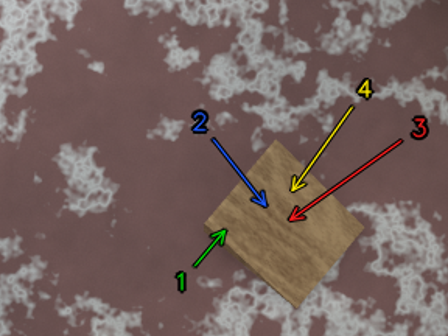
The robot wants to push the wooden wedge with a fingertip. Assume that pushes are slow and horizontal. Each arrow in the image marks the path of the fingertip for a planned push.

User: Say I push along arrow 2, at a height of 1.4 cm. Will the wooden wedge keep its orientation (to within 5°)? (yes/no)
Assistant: yes
